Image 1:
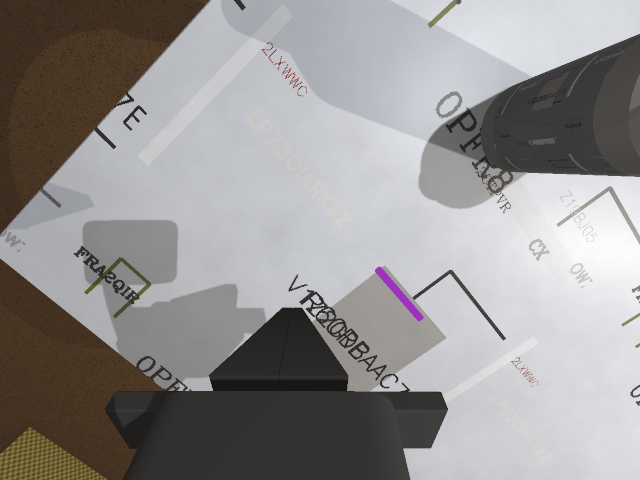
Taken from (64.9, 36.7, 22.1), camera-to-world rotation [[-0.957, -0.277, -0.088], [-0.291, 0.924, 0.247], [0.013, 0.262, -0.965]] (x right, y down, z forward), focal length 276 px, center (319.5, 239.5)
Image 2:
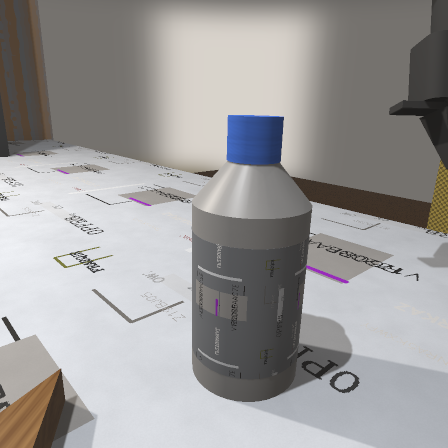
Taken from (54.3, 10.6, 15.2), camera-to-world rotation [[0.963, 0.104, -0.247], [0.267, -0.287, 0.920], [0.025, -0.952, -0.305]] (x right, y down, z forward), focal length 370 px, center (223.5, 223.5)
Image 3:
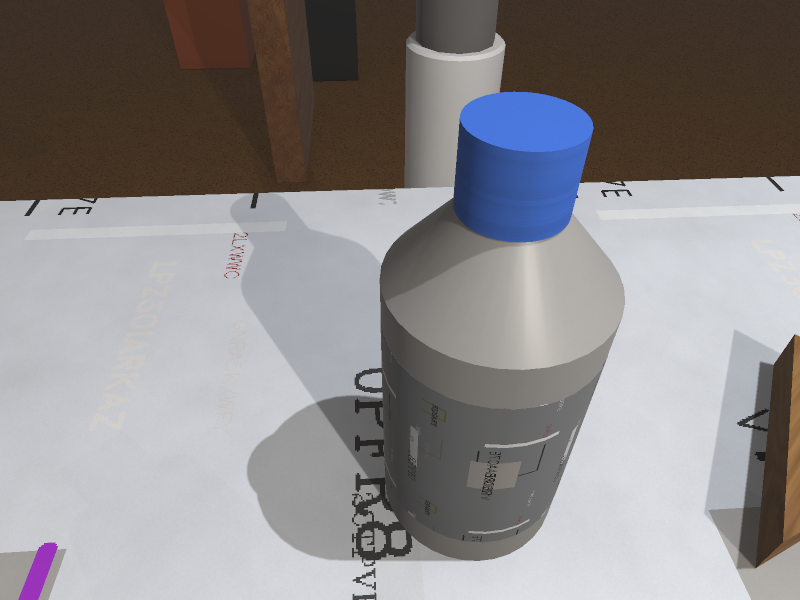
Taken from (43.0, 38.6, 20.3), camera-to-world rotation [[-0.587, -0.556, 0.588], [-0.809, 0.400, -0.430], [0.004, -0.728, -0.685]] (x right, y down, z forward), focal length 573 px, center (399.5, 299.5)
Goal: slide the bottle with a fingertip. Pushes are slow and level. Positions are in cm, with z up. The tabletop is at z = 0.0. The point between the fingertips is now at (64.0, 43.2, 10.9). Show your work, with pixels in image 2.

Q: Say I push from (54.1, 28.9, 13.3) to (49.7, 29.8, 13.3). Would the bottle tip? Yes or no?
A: Center of mass: (248, 274)
Path: (323, 149) to (236, 143)
The push is 13.3 cm up, and the edge of the base is 3.2 cm past the center of mass.
Tipping takes table friction over about 0.2, and most tables have more.
Answer: Yes
